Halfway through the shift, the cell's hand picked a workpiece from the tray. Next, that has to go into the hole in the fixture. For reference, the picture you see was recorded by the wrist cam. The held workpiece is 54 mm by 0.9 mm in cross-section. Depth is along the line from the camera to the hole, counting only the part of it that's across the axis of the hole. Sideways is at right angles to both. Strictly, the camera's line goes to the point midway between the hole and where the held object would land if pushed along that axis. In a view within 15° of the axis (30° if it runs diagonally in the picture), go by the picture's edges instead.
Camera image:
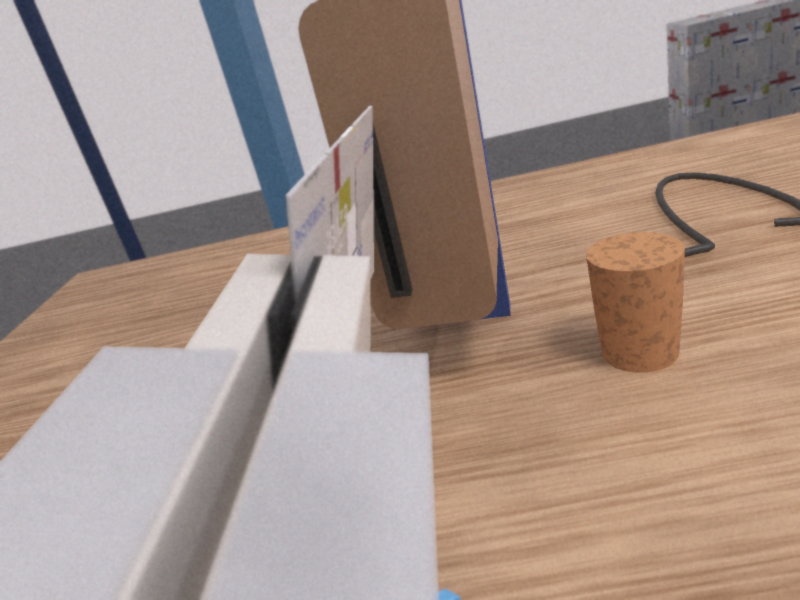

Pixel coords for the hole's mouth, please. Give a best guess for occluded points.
(381, 217)
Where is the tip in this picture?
(371, 193)
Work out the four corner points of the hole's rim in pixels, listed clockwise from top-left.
(356, 134), (365, 132), (403, 290), (395, 291)
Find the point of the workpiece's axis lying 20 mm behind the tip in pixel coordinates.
(360, 214)
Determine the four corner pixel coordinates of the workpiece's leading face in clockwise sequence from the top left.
(369, 110), (372, 110), (374, 266), (371, 266)
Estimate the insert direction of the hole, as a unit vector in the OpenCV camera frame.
[0.15, -0.46, 0.87]
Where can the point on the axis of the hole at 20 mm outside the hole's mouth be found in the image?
(369, 239)
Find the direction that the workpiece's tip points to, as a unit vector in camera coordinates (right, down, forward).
[0.13, -0.46, 0.88]
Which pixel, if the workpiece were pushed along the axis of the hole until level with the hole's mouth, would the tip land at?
(375, 188)
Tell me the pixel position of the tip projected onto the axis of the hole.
(378, 222)
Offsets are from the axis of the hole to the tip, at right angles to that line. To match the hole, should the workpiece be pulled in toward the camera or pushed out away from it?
Pushed out
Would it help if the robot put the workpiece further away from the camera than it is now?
Yes
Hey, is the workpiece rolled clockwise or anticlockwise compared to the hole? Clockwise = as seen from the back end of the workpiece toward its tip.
clockwise
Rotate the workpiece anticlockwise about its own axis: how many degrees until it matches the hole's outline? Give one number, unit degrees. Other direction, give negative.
13
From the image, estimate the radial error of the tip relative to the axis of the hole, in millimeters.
10.0 mm
